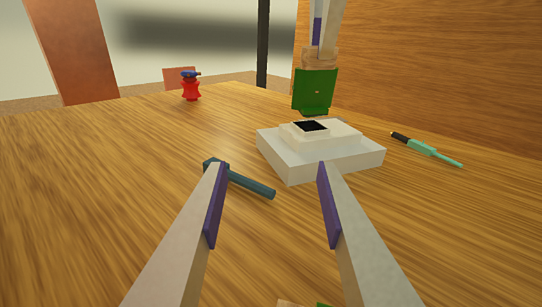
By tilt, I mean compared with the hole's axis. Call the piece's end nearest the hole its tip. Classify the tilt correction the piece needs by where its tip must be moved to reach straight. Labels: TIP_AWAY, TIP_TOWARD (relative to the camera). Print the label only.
TIP_TOWARD
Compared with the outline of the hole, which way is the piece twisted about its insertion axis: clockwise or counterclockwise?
It's twisted clockwise.
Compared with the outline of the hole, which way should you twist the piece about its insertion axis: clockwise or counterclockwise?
Twist it counterclockwise.
